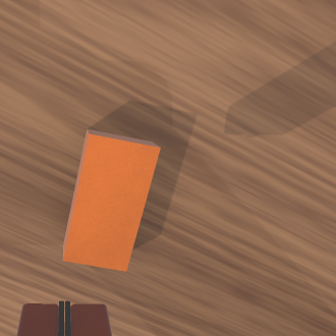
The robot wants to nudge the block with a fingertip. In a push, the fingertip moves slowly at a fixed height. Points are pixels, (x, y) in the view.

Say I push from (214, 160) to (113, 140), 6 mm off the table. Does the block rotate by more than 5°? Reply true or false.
true
